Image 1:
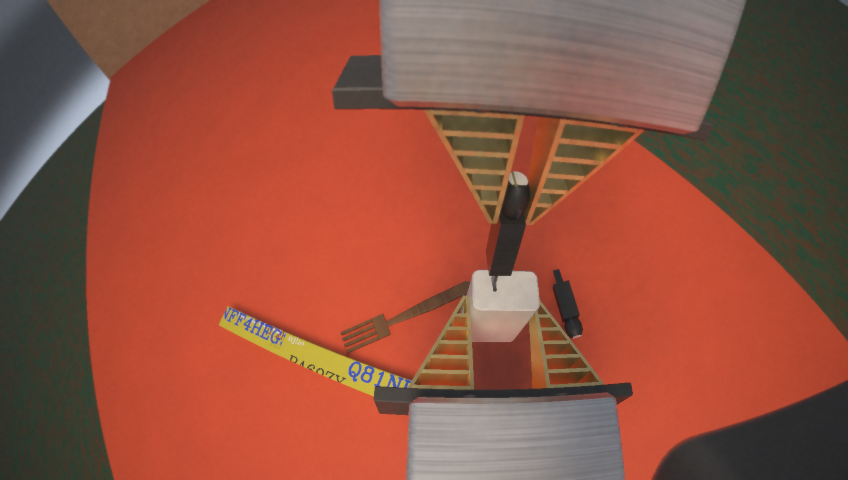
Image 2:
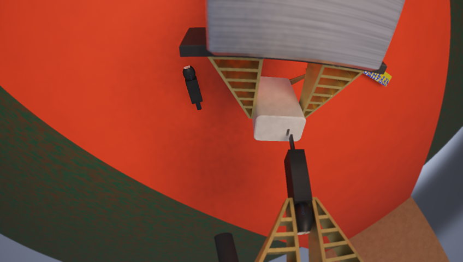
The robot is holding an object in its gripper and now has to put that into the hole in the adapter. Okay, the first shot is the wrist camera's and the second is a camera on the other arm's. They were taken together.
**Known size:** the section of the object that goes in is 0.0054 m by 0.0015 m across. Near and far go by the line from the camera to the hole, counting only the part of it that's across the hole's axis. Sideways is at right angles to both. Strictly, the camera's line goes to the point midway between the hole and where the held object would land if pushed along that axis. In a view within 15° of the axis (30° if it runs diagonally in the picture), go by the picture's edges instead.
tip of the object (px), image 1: (493, 282)
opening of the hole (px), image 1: (494, 285)
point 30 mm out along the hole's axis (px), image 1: (509, 251)
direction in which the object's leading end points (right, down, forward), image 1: [-0.02, 0.67, 0.74]
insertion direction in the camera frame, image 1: [-0.01, 0.51, 0.86]
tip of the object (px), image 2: (290, 136)
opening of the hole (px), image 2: (287, 132)
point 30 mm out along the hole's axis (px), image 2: (297, 173)
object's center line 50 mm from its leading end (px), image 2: (302, 224)
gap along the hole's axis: 3 mm
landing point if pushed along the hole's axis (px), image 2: (289, 132)
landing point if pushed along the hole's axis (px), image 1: (491, 285)
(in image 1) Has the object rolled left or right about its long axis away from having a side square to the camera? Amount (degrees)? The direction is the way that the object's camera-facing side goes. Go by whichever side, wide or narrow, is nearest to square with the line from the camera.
right, 18°
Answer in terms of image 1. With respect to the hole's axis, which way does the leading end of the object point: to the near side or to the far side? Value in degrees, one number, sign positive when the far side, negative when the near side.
-11
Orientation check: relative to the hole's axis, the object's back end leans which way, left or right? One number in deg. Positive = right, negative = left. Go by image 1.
-5
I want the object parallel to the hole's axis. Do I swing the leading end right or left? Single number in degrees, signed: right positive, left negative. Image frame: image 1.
-5
